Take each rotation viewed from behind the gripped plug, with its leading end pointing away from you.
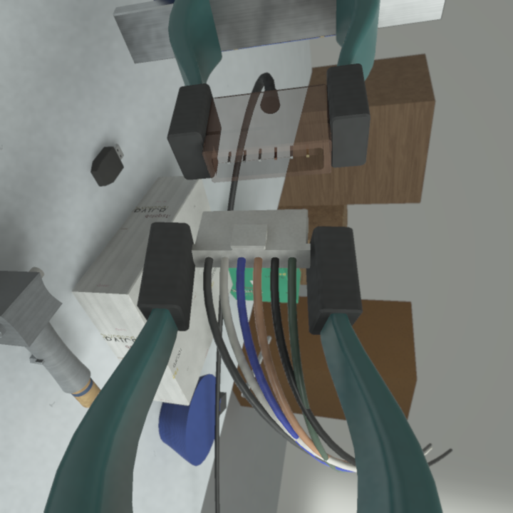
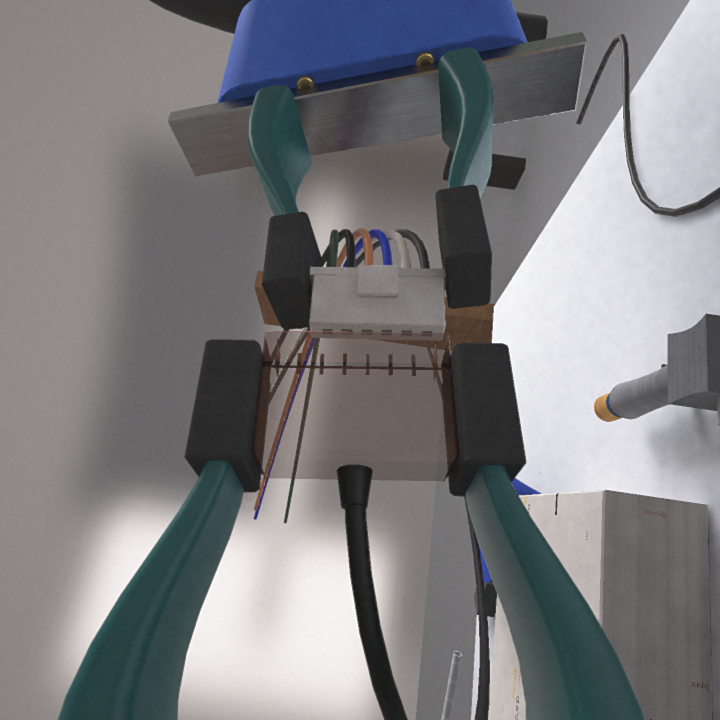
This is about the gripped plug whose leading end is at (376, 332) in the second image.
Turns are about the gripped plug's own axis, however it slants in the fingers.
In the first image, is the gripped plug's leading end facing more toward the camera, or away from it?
Away

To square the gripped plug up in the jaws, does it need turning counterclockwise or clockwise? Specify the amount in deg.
Clockwise, 8°
